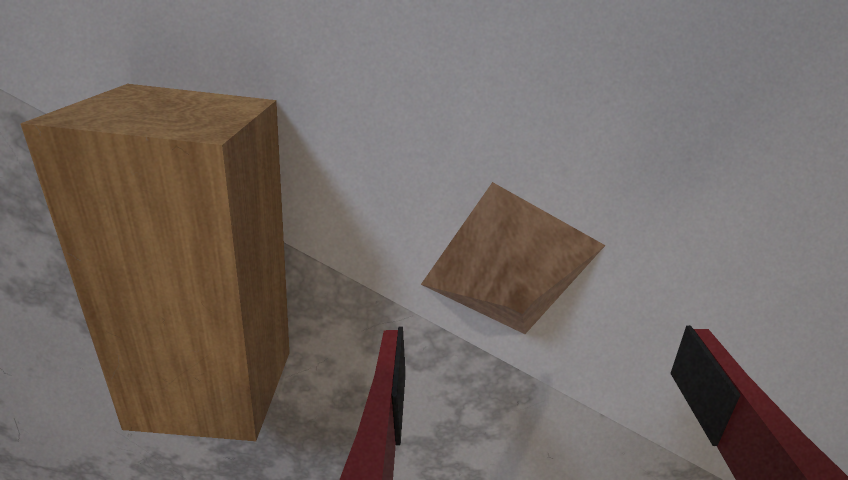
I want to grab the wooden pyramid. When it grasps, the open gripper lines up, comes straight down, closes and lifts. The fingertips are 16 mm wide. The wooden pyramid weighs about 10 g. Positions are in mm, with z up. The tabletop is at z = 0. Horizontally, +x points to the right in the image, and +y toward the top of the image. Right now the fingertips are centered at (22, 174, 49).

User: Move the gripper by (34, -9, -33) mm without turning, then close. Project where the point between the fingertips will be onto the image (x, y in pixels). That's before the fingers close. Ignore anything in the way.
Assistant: (623, 300)

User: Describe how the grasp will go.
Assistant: A finger hits the wooden pyramid on the way in.

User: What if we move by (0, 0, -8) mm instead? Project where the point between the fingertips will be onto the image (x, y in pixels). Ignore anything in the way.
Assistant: (533, 327)

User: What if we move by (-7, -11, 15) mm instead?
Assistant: (515, 431)
